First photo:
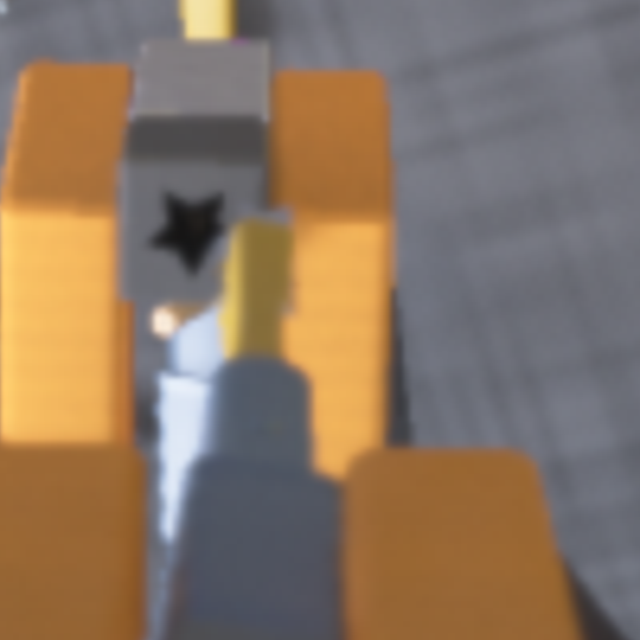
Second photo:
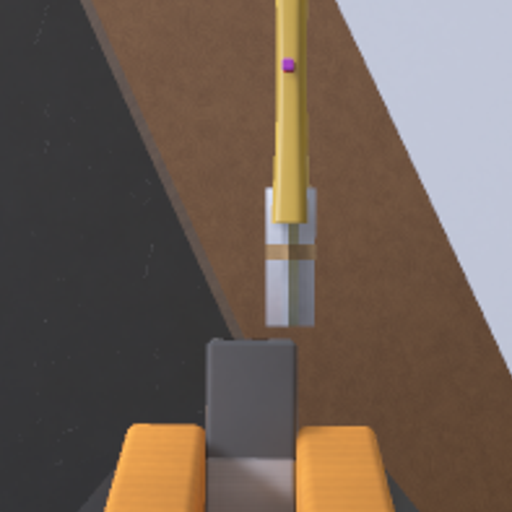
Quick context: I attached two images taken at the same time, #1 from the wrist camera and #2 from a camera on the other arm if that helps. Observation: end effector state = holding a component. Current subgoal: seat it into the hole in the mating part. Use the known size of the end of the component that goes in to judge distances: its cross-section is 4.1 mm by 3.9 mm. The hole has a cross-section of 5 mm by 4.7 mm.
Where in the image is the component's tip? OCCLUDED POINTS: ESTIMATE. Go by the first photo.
(258, 235)
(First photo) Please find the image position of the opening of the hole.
(193, 231)
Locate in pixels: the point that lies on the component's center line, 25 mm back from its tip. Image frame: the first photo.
(253, 379)
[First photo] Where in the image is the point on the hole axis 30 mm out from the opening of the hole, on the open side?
(175, 406)
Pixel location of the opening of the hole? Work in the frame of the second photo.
(252, 339)
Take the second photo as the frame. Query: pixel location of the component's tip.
(291, 326)
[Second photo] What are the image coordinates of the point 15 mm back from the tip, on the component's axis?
(292, 148)
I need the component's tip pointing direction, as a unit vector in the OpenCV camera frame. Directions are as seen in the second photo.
[-0.01, 0.98, -0.22]
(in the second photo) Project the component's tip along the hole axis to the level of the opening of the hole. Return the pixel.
(291, 340)
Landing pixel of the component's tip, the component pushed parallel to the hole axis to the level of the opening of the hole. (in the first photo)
(258, 229)
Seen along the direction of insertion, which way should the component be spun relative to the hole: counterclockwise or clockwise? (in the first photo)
It should be spun counterclockwise.
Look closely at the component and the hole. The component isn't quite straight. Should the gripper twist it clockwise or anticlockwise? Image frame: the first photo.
anticlockwise
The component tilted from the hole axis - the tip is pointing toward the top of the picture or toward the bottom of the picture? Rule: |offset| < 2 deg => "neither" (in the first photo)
neither
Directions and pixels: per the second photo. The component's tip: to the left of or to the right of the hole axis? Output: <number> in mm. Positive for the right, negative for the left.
3
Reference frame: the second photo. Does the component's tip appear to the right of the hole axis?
Yes
